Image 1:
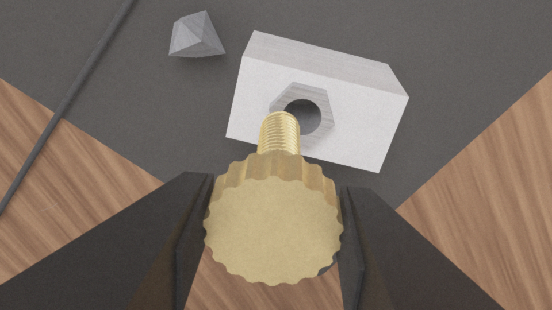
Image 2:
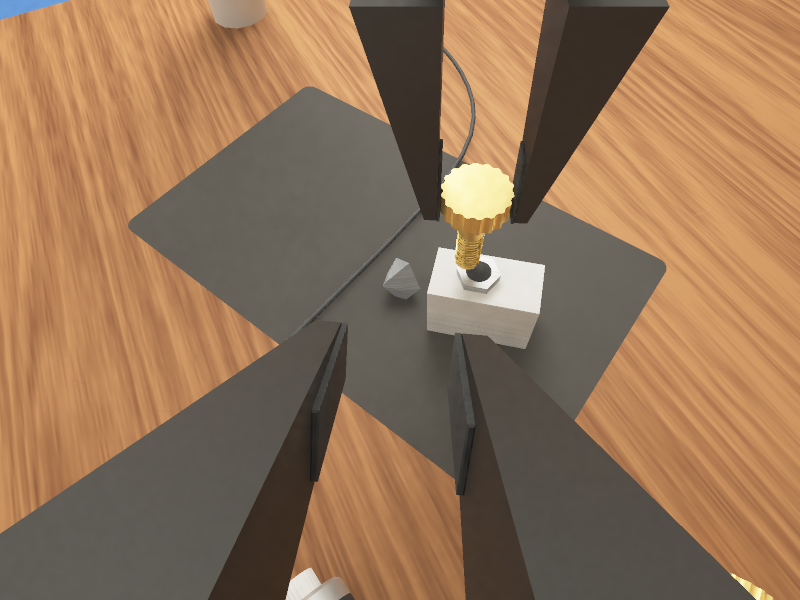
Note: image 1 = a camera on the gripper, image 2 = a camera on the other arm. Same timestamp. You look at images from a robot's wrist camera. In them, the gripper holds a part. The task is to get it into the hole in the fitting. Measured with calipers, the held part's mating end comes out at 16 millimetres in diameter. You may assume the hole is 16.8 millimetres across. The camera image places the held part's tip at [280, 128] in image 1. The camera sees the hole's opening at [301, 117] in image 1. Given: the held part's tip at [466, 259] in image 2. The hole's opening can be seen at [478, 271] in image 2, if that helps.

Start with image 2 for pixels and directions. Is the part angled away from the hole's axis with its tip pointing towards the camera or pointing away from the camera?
away
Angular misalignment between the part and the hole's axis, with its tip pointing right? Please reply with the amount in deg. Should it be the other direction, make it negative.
-1.0
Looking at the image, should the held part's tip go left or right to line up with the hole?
right
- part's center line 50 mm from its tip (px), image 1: [275, 201]
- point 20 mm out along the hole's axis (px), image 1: [302, 137]
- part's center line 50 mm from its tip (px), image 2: [474, 209]
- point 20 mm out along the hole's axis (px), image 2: [481, 253]
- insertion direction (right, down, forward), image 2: [0.04, 0.51, 0.86]
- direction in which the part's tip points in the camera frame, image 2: [0.03, 0.48, 0.88]
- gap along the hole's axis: 12.7 mm
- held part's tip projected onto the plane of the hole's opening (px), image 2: [465, 271]
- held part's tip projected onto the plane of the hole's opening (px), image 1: [281, 116]
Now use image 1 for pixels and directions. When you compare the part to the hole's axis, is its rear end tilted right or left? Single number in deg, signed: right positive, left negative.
0.6
